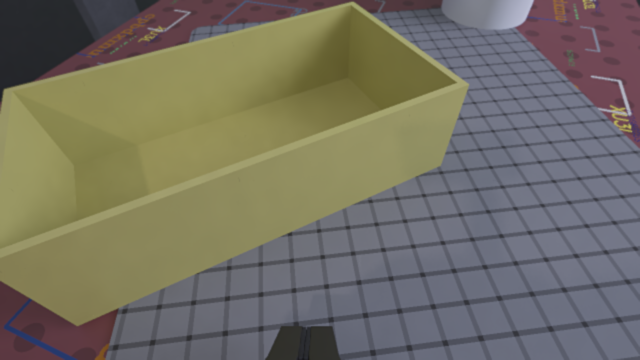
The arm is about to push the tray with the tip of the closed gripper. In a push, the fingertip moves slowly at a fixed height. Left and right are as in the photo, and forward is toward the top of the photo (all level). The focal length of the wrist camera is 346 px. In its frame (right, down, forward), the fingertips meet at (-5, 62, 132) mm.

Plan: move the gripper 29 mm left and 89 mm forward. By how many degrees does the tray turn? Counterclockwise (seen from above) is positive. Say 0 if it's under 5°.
0
